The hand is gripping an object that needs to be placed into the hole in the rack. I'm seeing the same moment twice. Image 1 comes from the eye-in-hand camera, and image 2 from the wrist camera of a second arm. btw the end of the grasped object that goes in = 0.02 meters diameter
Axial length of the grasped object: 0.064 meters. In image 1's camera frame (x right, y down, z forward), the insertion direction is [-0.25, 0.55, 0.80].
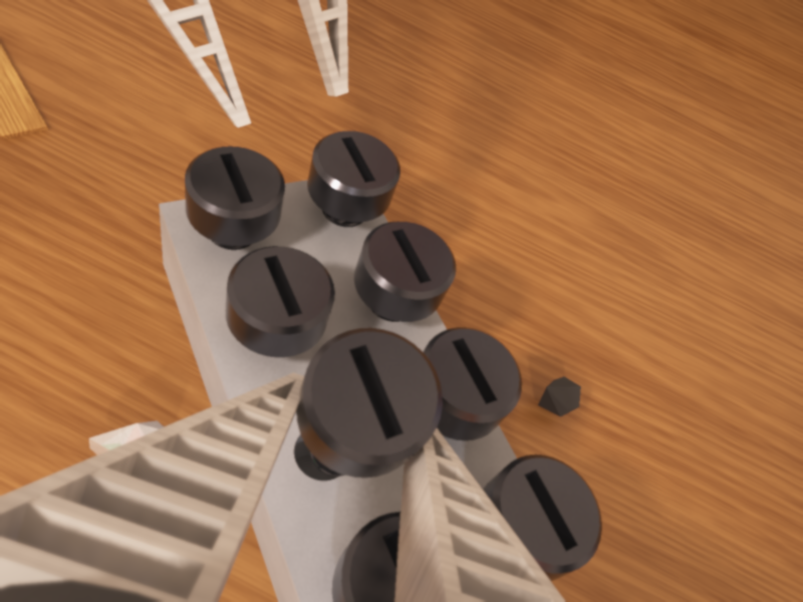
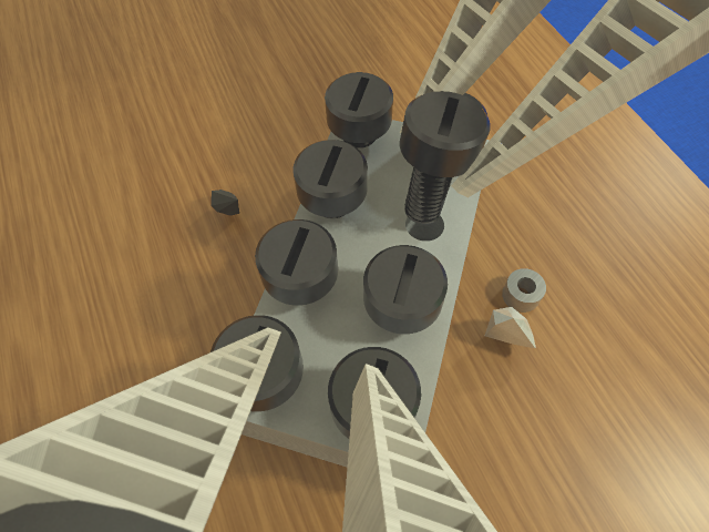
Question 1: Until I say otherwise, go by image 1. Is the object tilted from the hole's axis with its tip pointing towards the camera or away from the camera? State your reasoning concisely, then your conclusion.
Tip at (337, 448)
50 mm back along its center line: (365, 406)
If it were straight, that would be at (367, 385)
The difference has a component of 19.6 px towards the camera
At about 3.13 px/mm, that's 19.6 / 3.13 = 6.3 mm
Its upper end leans asin(6.3 / 50) = 7° that way, so its tip points away from the camera
Answer: Away

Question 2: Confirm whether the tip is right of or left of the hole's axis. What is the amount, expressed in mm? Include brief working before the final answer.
Tip at (337, 448), hole at (323, 452)
Gap along the axis ≈ 7.7 mm
Pushed straight in, it lands at (333, 456)
Its miss has a component of 11.5 px right
Scale that way ≈ 2.8 px/mm
Offset = 11.5 / 2.8 = 4.1 mm
Answer: 4.1 mm right

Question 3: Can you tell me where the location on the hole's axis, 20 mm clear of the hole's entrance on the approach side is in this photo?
(332, 430)

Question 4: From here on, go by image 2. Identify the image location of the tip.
(422, 211)

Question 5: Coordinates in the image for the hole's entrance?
(424, 224)

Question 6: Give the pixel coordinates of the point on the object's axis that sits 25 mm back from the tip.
(431, 178)

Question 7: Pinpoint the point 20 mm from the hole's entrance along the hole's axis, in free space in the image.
(428, 202)

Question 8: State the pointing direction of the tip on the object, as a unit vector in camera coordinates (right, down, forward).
[-0.08, 0.56, 0.82]

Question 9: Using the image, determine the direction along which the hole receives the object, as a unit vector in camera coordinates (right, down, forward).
[0.01, 0.49, 0.87]

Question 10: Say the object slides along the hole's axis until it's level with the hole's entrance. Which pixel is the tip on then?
(420, 219)
